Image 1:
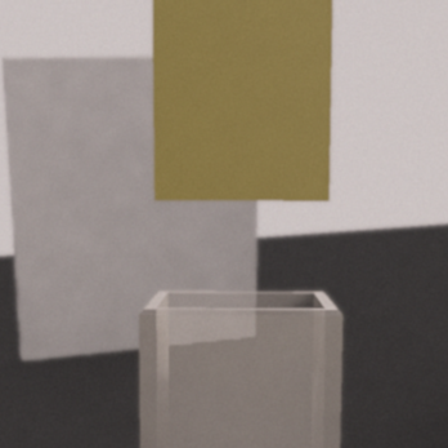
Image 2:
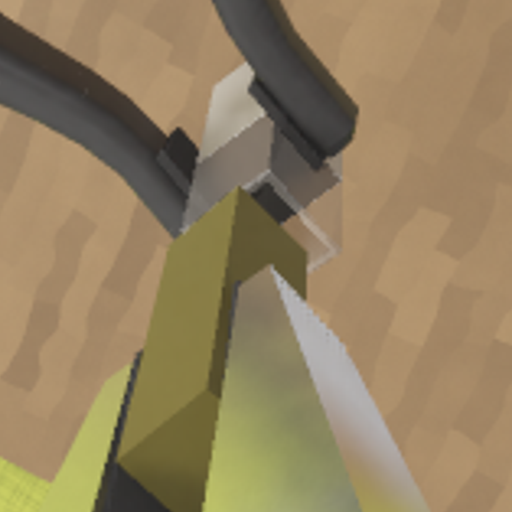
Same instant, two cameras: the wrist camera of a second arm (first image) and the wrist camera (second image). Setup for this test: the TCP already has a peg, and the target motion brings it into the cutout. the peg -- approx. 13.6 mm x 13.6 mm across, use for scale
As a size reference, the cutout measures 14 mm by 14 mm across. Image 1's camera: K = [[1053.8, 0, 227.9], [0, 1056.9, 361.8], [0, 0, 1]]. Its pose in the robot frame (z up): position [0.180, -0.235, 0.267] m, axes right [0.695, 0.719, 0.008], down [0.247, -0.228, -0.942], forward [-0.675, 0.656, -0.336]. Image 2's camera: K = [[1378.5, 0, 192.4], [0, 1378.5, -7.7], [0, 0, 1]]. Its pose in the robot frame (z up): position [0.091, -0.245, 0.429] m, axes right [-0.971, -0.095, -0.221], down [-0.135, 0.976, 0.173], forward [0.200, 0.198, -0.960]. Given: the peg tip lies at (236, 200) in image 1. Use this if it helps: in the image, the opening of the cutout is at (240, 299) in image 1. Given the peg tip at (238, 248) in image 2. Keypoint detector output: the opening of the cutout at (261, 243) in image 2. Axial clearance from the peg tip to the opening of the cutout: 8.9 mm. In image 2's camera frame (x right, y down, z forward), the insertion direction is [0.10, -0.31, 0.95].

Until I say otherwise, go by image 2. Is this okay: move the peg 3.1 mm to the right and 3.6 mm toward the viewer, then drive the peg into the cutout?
No. That move goes the wrong way. Twist the peg 4° clockwise, as seen from its tail end. Shift the peg 3.1 mm to the right and 3.6 mm away from the viewer. Then slide it straight in.
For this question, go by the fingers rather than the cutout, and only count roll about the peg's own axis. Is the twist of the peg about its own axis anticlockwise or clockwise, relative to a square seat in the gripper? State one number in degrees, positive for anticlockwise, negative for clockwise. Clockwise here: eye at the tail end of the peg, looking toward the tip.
4
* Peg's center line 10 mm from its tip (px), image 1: (236, 76)
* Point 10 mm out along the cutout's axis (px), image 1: (241, 186)
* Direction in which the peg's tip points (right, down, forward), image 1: [0.00, 0.99, 0.16]
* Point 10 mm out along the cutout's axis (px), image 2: (257, 278)
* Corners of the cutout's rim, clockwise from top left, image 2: (193, 235), (267, 181), (329, 251), (255, 303)
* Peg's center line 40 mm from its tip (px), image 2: (213, 421)
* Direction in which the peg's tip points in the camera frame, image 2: [0.10, -0.30, 0.95]
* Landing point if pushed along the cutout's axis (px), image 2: (242, 218)
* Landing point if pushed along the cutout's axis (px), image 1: (235, 305)
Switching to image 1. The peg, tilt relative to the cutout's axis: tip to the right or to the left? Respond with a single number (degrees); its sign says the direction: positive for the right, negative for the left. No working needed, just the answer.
0
